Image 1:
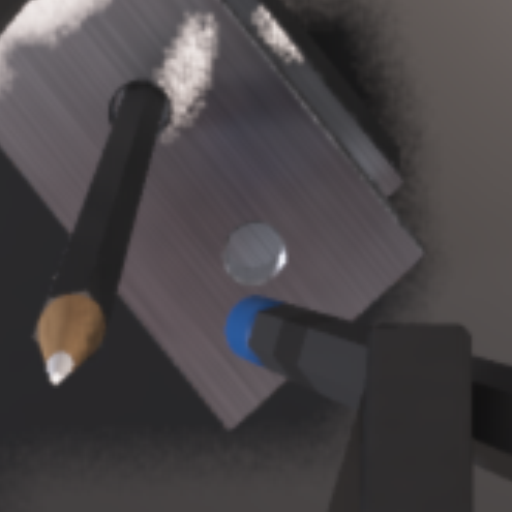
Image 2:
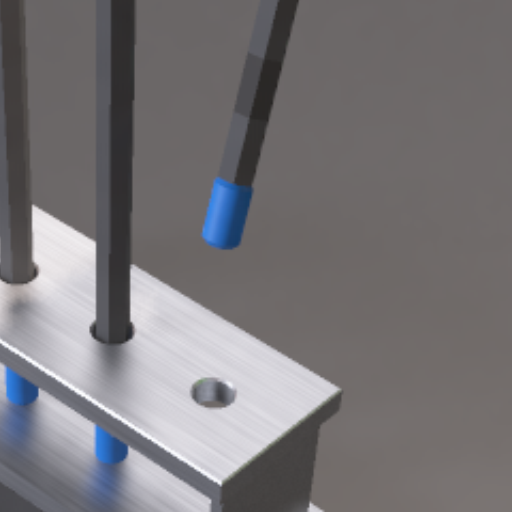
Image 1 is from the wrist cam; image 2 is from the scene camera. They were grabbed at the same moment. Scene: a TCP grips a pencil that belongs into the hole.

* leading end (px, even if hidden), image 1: (251, 326)
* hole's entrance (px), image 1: (253, 253)
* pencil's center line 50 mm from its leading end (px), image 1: (372, 370)
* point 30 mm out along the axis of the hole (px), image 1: (252, 336)
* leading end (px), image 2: (219, 244)
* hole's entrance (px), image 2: (213, 392)
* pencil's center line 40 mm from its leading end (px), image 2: (272, 28)
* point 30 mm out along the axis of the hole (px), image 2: (222, 272)
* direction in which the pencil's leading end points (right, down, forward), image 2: [-0.25, 0.83, 0.50]
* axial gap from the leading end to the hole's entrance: 34.2 mm
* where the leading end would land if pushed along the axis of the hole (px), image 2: (210, 382)
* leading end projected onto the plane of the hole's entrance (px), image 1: (253, 232)
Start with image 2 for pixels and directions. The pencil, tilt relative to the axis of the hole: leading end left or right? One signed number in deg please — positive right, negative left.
-10
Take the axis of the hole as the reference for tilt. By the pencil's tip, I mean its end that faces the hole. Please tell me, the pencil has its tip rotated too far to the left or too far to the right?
Too far to the left.
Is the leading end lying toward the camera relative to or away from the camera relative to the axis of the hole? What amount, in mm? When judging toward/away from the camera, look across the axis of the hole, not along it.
away, 2.9 mm
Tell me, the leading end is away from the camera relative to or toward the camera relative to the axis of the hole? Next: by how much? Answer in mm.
away, 2.9 mm
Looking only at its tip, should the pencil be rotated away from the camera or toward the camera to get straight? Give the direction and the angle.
Away from the camera, 19°
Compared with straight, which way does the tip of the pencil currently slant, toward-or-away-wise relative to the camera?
Toward the camera
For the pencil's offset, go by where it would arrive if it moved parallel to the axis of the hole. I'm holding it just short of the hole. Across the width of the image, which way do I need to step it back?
To the right.
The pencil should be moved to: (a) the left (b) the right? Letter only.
b
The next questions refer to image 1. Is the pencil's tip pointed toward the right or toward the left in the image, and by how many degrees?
Toward the left, 14°
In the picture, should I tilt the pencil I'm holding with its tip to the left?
No
